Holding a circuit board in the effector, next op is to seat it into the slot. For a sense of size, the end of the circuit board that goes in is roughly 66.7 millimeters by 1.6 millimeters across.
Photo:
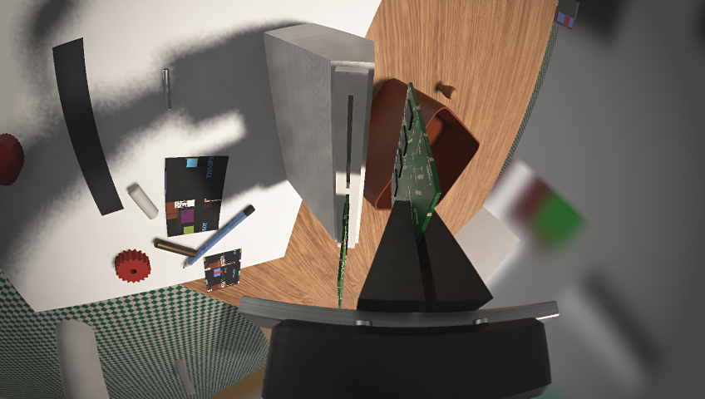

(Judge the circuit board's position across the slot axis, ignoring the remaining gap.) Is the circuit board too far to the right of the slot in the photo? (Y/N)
Y
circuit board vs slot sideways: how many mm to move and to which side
28.4 mm, left
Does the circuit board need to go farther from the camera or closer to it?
Farther from the camera, by 9.1 mm.
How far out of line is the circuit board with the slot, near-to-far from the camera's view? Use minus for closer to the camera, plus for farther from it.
-9.1 mm
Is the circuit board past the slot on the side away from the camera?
No
